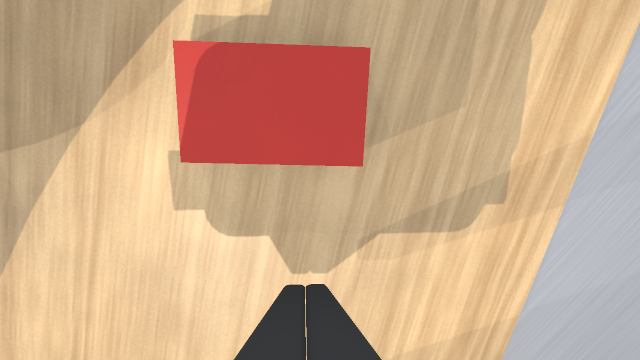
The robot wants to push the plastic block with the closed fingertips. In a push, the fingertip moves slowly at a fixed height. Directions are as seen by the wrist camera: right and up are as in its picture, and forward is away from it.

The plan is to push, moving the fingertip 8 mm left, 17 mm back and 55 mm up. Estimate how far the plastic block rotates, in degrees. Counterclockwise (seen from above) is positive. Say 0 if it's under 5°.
0

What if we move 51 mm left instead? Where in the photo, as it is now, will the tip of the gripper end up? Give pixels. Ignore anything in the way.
[156, 293]

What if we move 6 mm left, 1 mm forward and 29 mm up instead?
[288, 207]
